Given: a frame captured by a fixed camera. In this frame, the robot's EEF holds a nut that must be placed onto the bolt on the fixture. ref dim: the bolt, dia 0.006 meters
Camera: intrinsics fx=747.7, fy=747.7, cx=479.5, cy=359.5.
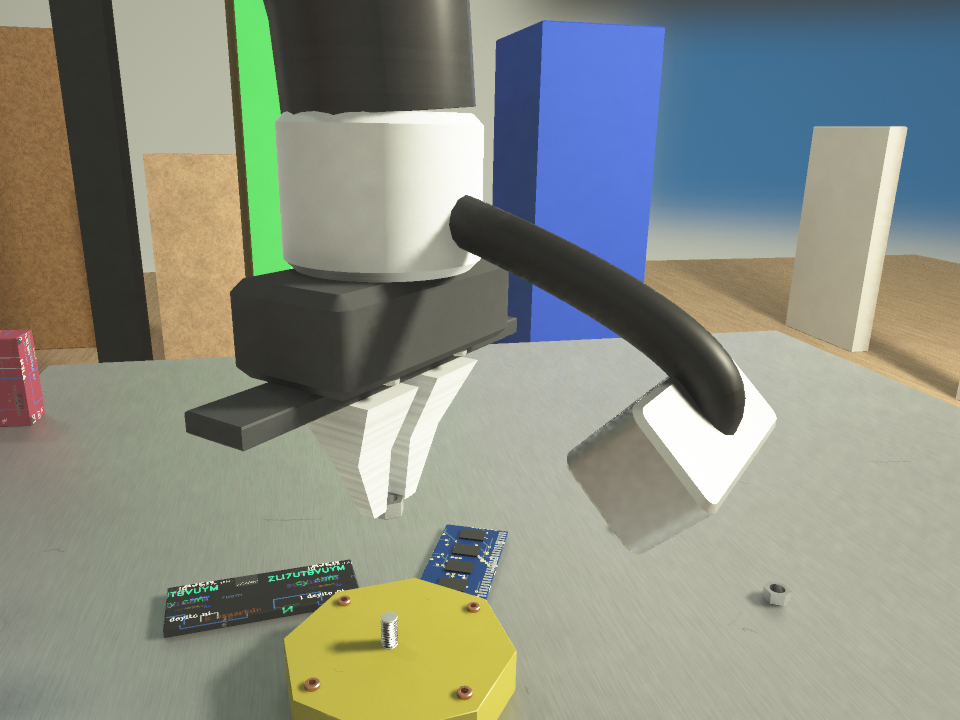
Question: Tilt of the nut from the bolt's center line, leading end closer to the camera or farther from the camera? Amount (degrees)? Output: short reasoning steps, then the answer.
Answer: If it were straight, the nut would be seen about 61° from end-on
It's seen about 66° from end-on
Its back end leans 66 - 61 = 5° farther from the camera, so its leading end points closer to the camera
=> Closer, 5 deg
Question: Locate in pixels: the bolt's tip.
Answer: (389, 616)
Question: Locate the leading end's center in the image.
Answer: (387, 513)
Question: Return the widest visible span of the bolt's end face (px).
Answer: 17 px
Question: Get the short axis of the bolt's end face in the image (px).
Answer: 10 px
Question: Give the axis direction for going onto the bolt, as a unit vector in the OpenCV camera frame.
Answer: [-0.02, 0.96, 0.29]
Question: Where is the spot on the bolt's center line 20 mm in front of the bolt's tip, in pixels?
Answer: (387, 566)
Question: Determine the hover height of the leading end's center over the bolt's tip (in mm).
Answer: 40.8 mm
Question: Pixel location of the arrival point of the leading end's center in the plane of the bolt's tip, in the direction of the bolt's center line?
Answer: (389, 620)
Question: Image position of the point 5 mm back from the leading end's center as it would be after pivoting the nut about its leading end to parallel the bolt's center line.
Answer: (387, 499)
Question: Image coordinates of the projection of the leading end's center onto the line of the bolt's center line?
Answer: (386, 510)
